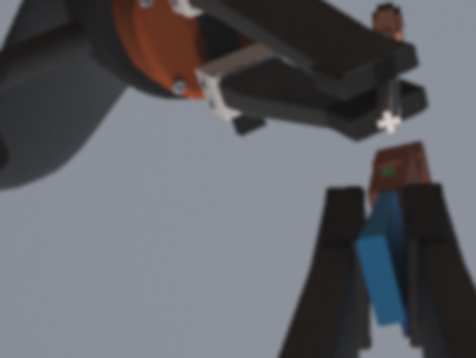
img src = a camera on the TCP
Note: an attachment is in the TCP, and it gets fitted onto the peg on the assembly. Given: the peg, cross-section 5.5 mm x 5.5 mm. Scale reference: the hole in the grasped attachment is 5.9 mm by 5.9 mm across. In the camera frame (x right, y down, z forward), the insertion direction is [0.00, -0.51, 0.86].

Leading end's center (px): [404, 167]
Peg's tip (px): [389, 122]
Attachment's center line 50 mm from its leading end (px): [389, 238]
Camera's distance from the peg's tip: 22.5 cm
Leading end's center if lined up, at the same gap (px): [389, 158]
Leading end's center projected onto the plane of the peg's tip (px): [402, 131]

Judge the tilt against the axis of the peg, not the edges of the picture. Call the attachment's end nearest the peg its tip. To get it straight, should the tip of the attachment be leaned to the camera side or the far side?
Lean it 12° to the camera side.

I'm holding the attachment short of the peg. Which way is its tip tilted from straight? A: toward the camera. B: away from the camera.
B

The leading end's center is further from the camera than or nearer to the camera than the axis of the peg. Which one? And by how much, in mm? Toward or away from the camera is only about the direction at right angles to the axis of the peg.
Further, 2.5 mm

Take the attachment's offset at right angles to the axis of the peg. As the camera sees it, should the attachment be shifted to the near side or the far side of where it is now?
the near side

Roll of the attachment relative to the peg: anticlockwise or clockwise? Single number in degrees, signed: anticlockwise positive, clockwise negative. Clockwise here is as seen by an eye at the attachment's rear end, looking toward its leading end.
0

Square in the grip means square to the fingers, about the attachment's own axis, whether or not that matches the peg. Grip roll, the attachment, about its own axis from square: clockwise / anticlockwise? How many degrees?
Anticlockwise, 11°

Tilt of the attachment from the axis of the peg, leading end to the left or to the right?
Right

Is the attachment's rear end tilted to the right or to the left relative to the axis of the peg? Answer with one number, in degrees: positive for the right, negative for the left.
-4
